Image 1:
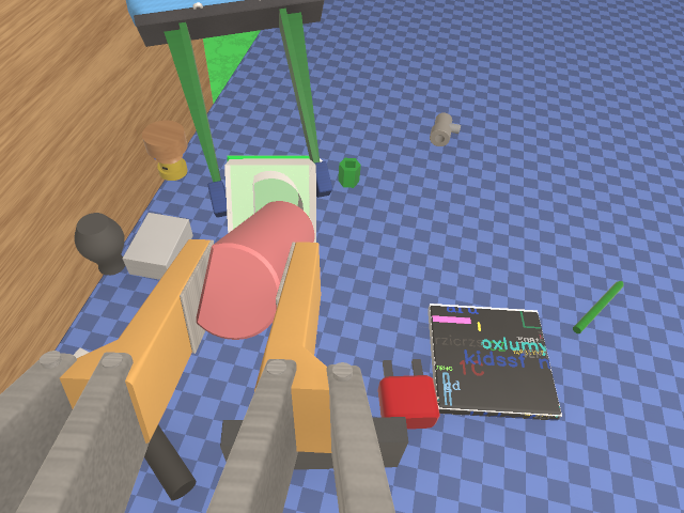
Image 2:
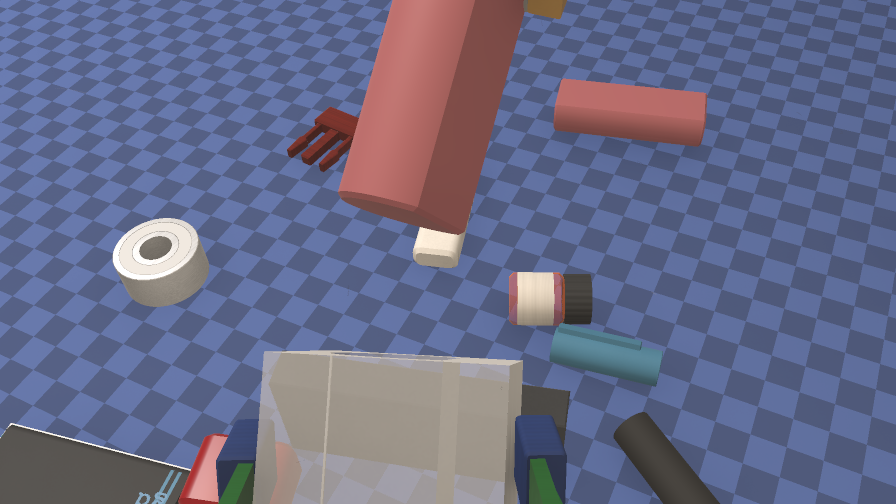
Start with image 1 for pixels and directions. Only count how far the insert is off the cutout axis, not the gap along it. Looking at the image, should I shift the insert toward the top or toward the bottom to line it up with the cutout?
Shift it toward the top of the image.
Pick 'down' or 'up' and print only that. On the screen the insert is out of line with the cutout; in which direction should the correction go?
up
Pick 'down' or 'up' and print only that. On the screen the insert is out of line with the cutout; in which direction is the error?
down
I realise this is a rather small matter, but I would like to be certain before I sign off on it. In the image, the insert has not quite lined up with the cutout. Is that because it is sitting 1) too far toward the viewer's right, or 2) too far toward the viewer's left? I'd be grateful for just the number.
1
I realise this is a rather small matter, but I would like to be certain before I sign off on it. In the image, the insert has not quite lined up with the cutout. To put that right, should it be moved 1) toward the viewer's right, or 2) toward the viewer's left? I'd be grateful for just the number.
2
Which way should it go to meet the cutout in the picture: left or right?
Left
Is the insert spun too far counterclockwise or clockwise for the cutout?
Clockwise
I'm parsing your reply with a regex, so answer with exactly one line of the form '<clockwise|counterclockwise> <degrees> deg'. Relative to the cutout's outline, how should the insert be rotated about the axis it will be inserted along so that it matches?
counterclockwise 15 deg
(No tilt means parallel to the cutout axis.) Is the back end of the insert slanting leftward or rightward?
It slants leftward.
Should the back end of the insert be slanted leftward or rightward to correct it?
It should be slanted rightward.
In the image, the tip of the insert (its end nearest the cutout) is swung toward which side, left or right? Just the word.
right
